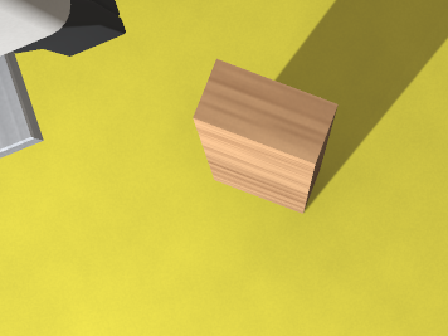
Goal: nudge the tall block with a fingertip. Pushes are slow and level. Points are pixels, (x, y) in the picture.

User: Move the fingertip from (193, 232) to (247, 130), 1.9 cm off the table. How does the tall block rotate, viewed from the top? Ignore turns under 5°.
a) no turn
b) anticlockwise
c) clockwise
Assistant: c
